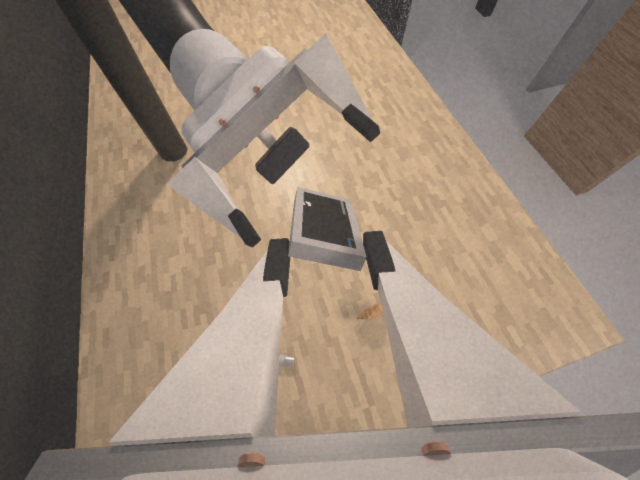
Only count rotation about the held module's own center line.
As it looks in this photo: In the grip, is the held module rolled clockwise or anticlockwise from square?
clockwise

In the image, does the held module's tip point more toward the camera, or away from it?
away

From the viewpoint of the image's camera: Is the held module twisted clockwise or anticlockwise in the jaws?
clockwise

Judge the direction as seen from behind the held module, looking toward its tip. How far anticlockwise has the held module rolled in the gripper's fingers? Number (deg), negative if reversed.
-19.8

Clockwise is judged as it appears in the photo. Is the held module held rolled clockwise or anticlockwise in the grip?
clockwise
